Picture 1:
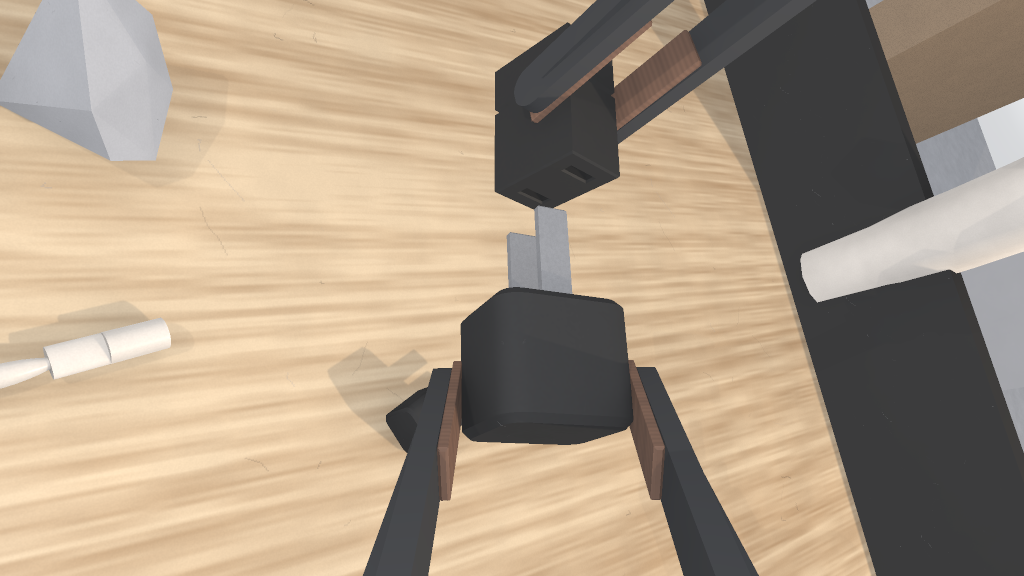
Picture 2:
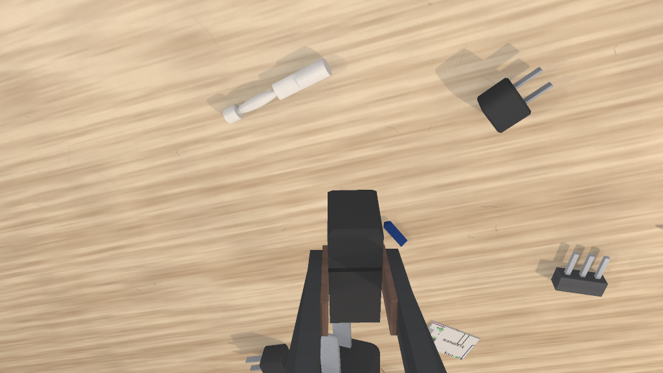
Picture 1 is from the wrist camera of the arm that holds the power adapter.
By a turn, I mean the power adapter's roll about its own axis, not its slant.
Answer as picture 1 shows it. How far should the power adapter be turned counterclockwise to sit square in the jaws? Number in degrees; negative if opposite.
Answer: 26
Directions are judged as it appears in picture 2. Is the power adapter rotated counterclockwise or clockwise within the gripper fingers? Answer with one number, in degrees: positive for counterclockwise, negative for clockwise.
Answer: 26
